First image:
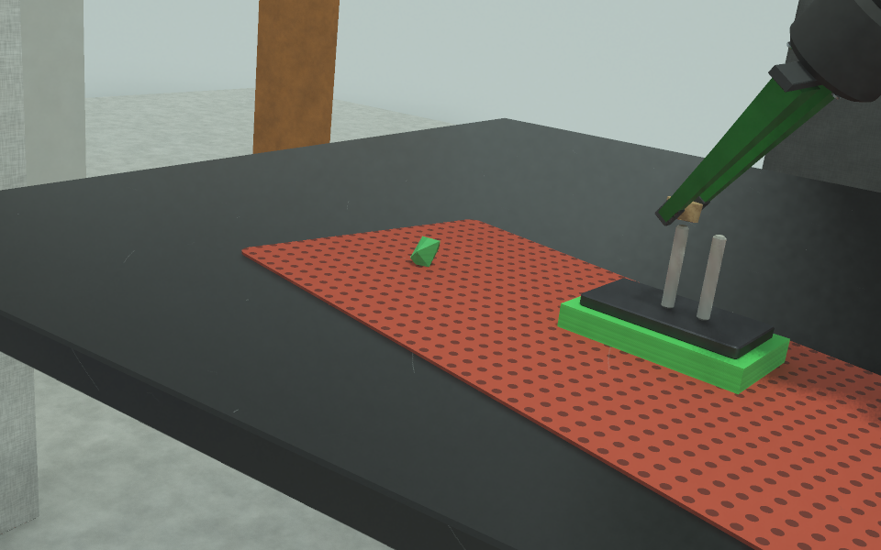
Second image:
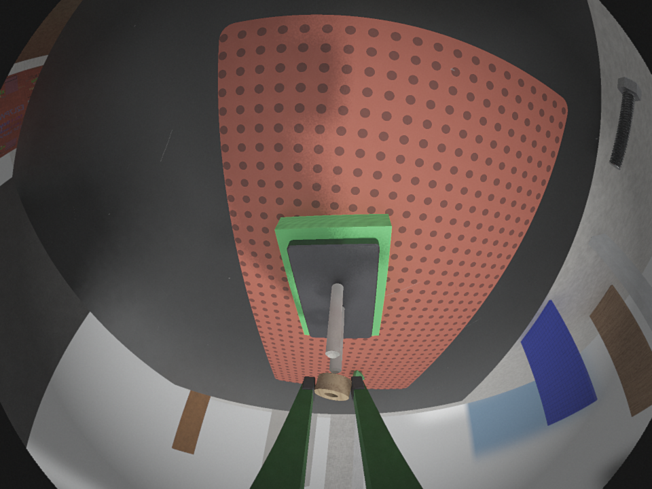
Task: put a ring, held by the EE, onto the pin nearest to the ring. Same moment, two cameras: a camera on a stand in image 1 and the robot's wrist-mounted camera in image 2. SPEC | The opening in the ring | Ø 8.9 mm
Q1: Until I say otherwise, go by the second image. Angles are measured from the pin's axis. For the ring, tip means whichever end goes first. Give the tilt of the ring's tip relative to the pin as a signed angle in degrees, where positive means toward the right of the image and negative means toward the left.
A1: +9°
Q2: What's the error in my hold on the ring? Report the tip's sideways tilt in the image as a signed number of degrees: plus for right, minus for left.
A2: 9°
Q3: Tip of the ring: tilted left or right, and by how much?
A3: Right by 9°
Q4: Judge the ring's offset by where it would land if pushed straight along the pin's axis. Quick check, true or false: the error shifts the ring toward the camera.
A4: False
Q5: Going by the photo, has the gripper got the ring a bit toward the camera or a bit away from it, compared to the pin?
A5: A bit away from the camera, 2.8 mm.
